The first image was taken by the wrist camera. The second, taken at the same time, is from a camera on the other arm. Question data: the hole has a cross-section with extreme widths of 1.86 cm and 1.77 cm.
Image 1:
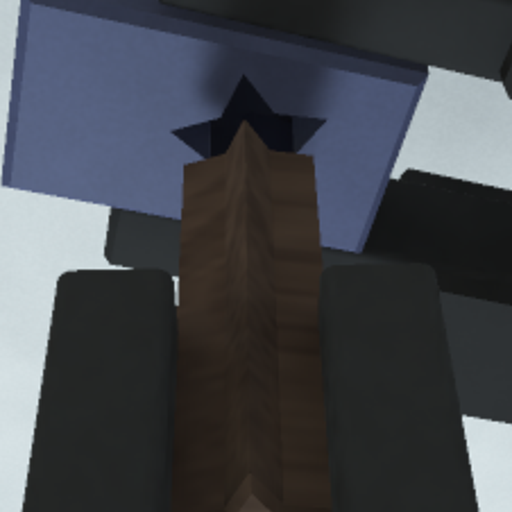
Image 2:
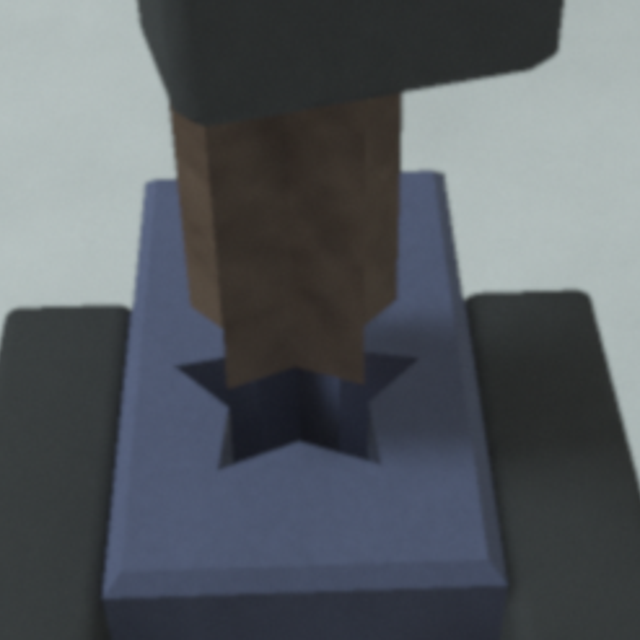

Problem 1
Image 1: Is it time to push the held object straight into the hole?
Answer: Yes. It's lined up and straight, so push it straight in.
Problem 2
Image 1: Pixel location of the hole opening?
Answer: (250, 147)
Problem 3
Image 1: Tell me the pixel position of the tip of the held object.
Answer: (250, 173)
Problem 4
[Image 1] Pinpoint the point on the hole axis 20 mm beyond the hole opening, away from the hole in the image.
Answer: (253, 252)
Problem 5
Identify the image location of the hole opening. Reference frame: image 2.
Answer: (297, 389)
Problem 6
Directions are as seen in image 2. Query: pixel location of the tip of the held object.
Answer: (294, 334)
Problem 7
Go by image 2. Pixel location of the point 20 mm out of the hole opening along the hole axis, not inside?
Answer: (288, 160)
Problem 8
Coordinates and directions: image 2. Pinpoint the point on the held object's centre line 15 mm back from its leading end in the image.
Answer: (287, 154)
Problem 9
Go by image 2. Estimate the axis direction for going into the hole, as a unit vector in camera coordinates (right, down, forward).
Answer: [0.02, 0.69, 0.73]
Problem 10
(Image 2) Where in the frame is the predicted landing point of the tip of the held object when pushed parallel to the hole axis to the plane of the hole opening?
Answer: (296, 388)
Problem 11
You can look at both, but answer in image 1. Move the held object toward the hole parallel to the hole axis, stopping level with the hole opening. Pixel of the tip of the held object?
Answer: (249, 147)
